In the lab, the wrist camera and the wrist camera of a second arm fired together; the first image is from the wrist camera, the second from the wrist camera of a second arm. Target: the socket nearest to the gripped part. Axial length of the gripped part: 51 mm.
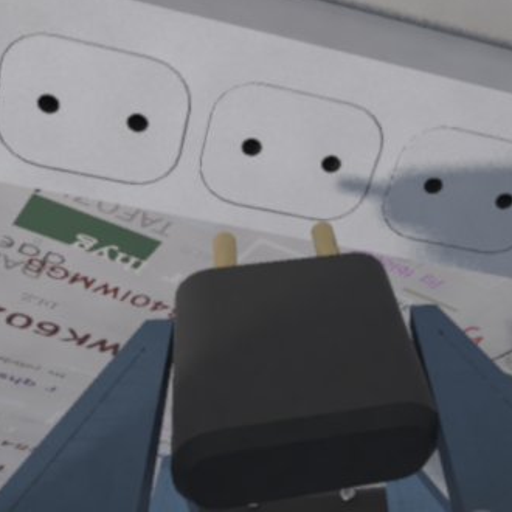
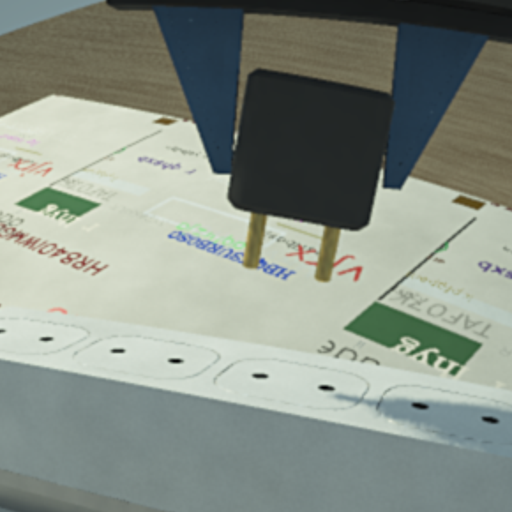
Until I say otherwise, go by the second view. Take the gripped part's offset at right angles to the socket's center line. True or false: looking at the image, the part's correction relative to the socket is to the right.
True
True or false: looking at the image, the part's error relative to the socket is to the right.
False
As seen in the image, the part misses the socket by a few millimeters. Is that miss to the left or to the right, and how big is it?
To the left, 4.3 mm
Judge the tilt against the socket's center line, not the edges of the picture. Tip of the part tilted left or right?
Left
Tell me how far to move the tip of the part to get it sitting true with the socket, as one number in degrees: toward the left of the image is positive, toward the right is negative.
-6°
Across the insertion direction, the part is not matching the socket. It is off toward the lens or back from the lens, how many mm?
Toward the lens, 0.8 mm.
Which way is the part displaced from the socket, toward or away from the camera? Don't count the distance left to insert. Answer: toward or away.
toward
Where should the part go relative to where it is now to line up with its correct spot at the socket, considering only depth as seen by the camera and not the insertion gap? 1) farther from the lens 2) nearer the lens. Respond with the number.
1
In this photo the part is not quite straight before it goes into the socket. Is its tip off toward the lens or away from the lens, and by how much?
Away from the lens, 2°
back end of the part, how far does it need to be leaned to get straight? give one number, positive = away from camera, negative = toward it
+2°
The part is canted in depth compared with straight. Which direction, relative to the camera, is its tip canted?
Away from the camera
